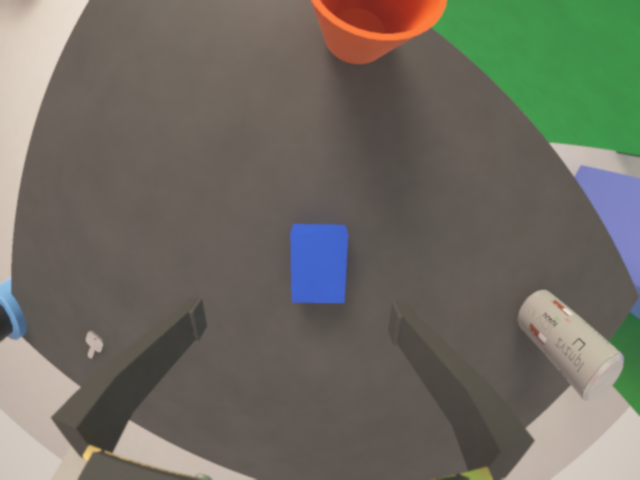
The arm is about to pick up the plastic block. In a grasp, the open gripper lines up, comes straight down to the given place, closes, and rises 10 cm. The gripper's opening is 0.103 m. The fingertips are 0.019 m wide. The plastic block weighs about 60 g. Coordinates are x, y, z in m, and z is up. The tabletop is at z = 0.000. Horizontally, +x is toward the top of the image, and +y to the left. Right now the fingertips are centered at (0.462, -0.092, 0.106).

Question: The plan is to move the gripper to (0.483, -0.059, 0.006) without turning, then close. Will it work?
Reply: No
